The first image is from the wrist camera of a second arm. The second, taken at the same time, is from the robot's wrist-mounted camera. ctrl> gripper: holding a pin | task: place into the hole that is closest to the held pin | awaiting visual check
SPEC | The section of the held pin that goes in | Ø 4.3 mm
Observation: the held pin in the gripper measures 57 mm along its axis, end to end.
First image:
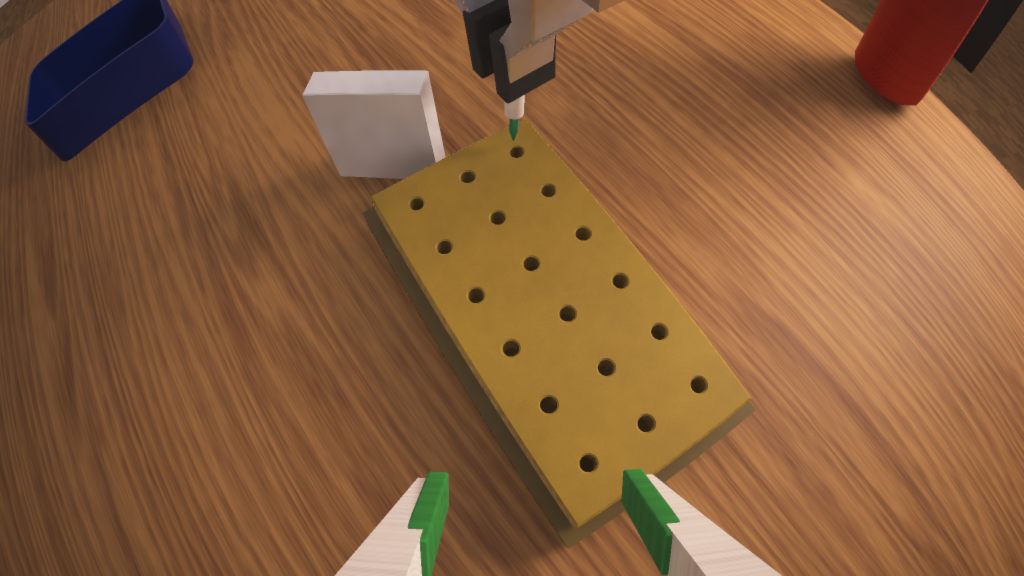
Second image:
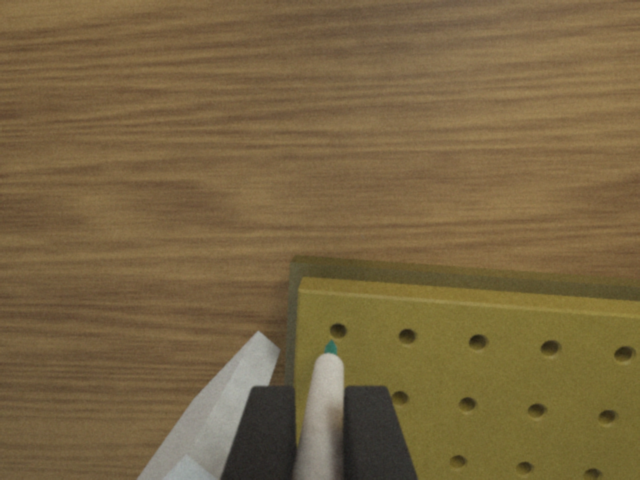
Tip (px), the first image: (513, 140)
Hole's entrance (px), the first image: (516, 151)
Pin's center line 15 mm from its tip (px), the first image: (514, 117)
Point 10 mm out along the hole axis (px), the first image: (516, 138)
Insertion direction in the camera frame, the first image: [0.02, 0.41, 0.91]
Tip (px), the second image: (331, 340)
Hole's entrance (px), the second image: (338, 332)
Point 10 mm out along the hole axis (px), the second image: (338, 346)
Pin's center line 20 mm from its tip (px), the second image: (328, 372)
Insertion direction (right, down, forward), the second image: [0.05, -0.14, 0.99]
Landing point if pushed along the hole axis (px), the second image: (331, 331)
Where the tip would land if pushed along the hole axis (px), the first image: (513, 148)
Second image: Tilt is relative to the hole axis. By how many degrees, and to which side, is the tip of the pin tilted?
2.8° to the right
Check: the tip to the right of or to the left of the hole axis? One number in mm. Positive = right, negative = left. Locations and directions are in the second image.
-2.5
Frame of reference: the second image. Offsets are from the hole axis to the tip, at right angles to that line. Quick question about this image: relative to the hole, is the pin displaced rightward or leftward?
It's displaced leftward.
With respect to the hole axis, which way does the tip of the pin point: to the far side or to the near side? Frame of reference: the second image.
Far side
